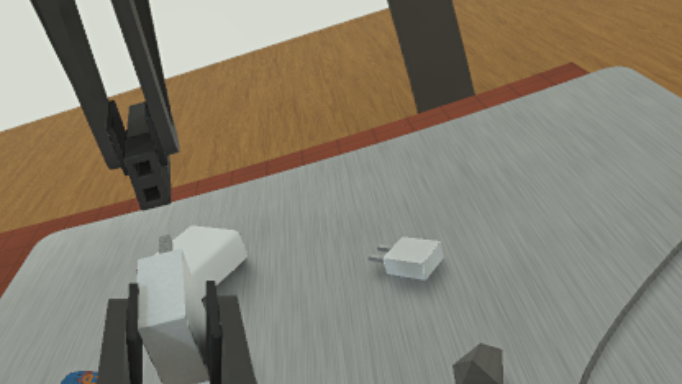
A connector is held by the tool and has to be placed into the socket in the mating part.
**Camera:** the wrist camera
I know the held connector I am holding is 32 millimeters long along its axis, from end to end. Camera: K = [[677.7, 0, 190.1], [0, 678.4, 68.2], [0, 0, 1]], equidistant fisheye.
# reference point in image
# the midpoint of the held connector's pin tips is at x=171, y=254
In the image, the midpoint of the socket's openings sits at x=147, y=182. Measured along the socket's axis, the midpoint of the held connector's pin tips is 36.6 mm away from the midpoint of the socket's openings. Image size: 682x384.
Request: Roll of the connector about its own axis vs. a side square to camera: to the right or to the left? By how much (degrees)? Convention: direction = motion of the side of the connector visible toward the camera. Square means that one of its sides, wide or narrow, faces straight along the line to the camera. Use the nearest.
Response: 16 degrees left
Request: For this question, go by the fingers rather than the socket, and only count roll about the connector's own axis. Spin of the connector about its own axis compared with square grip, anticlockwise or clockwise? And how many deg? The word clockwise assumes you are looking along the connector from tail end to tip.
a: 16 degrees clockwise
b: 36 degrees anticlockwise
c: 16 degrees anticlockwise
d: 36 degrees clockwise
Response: c
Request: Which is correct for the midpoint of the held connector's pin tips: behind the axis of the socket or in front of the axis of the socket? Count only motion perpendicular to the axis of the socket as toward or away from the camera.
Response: In front
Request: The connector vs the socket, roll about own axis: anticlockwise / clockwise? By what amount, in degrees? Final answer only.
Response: 1 degree anticlockwise
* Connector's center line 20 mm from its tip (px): x=173, y=312
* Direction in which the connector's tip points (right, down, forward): [-0.04, -0.32, 0.94]
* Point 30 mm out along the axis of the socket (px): x=146, y=244
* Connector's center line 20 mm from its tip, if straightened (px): x=173, y=312
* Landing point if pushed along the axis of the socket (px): x=168, y=176
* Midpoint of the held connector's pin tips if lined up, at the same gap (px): x=146, y=261
